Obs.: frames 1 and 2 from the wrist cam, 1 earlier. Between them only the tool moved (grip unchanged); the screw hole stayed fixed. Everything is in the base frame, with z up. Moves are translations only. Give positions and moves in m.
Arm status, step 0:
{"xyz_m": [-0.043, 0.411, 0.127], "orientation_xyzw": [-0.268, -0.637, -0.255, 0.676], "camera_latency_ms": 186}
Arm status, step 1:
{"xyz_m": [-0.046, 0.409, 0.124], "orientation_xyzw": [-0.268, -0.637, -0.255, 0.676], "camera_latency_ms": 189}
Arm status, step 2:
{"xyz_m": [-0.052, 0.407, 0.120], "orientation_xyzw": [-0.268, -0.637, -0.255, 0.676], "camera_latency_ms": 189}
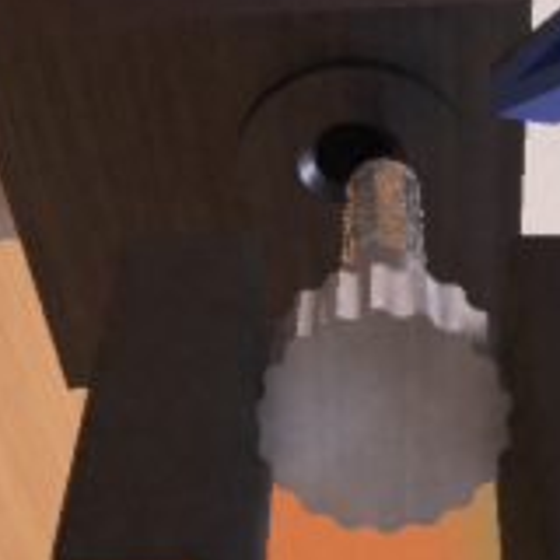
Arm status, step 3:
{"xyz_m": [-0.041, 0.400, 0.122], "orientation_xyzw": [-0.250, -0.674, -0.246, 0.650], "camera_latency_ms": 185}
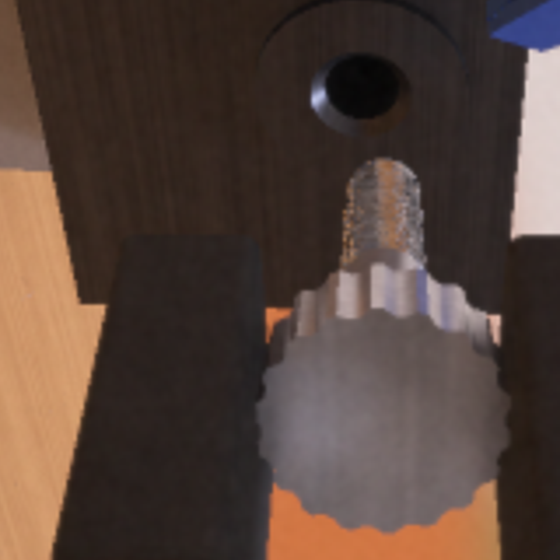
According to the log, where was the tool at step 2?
[-0.052, 0.407, 0.120]

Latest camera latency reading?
185 ms

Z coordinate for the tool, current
0.122 m
